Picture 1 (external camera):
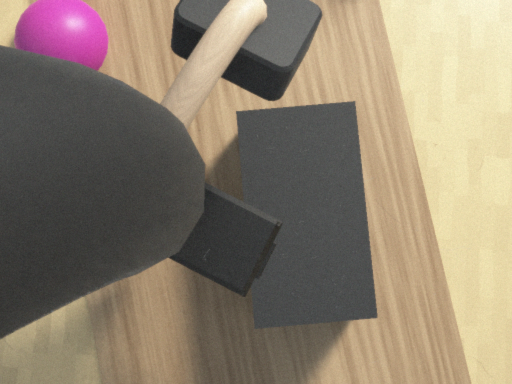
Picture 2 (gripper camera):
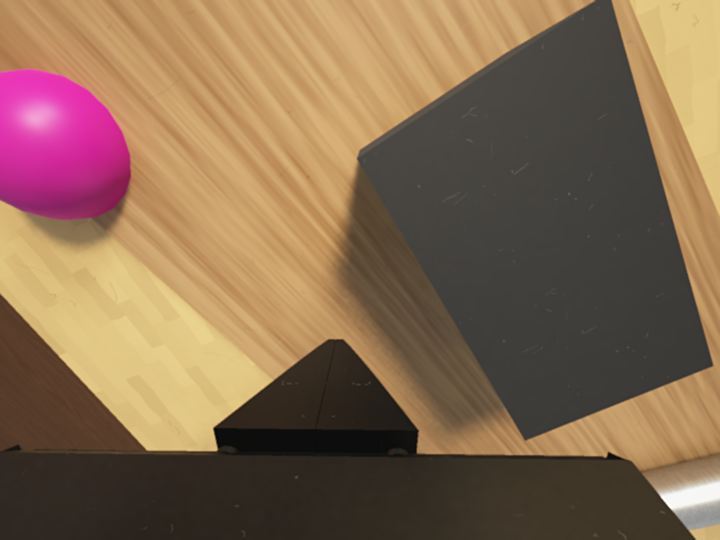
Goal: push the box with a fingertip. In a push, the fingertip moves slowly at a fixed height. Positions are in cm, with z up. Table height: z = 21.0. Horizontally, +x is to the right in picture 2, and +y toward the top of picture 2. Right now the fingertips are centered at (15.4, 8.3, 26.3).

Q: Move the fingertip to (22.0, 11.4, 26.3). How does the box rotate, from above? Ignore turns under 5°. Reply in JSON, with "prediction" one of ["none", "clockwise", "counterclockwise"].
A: {"prediction": "none"}

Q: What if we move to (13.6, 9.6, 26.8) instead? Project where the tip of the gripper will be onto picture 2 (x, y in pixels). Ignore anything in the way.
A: (282, 326)

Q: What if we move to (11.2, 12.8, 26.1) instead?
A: (204, 231)

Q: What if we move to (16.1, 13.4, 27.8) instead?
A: (354, 225)

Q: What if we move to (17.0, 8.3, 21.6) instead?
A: (376, 293)
